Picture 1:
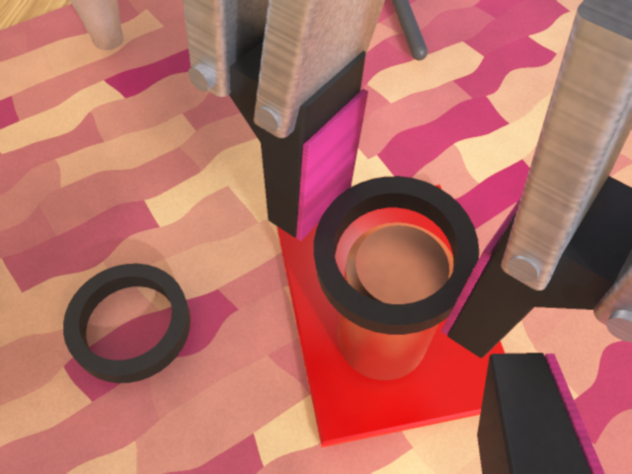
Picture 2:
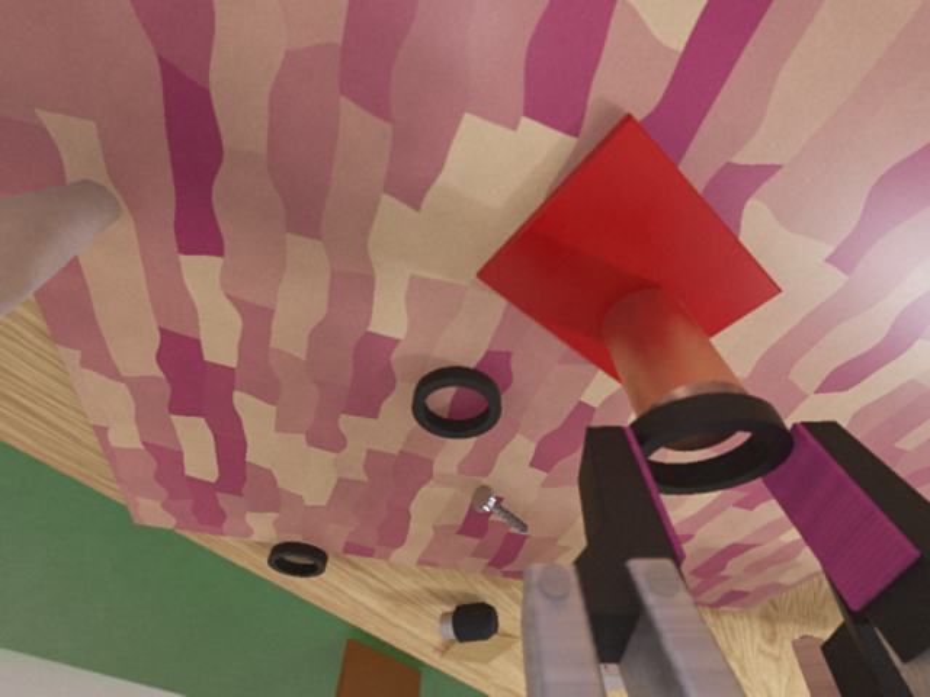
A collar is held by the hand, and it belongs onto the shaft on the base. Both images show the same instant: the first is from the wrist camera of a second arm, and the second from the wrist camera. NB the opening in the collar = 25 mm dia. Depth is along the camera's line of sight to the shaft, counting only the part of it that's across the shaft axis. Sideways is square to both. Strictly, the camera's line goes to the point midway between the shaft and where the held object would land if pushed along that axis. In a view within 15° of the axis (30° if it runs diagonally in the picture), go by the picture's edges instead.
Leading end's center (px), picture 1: [393, 259]
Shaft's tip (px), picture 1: [402, 264]
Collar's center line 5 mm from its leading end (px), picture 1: [395, 249]
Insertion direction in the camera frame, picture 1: [-0.02, 0.53, 0.85]
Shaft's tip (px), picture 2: [698, 424]
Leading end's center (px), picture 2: [693, 436]
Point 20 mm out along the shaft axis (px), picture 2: [743, 506]
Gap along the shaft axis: 2.2 mm
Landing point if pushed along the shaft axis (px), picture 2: [689, 428]
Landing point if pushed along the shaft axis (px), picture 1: [392, 264]

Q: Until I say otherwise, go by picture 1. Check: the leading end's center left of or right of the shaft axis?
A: Left

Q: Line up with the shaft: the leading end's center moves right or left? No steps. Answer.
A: Right

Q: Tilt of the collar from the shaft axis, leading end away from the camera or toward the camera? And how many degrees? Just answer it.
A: Away, 6.6°

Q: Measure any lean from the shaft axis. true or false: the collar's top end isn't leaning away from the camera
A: true
